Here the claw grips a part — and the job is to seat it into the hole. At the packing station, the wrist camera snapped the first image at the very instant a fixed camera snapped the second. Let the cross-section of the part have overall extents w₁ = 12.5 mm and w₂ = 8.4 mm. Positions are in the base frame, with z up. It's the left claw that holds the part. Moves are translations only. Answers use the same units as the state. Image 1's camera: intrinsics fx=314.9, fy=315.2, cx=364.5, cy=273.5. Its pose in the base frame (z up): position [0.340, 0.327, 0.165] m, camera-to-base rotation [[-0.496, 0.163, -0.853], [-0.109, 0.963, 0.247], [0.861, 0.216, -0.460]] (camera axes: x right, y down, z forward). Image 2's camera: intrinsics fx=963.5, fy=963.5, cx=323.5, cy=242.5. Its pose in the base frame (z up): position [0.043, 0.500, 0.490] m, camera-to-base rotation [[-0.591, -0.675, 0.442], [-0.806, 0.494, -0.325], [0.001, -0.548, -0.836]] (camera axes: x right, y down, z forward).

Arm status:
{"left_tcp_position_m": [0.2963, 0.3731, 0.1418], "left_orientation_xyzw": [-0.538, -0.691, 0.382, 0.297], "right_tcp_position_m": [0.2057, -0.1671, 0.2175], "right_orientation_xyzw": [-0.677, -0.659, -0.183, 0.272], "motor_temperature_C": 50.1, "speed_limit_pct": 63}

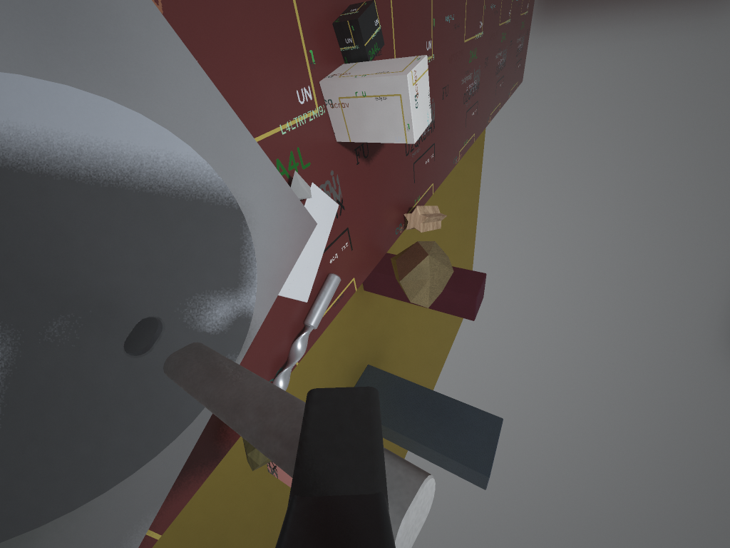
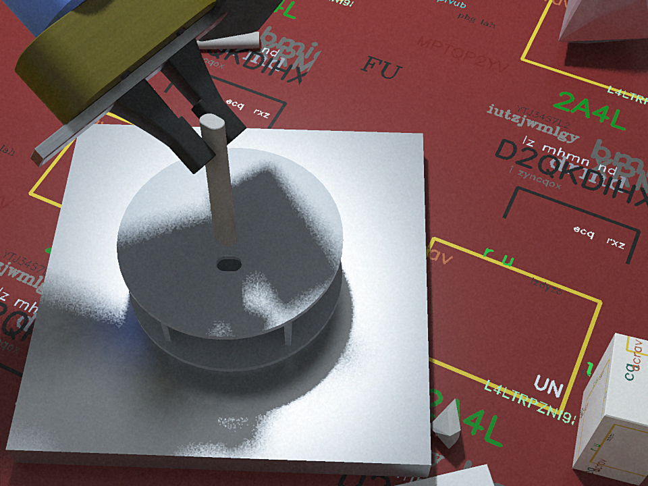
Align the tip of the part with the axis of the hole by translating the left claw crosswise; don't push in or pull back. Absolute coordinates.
[0.2962, 0.3734, 0.1418]
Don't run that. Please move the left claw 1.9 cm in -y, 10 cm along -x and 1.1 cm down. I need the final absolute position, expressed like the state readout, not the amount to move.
[0.1963, 0.3541, 0.1308]
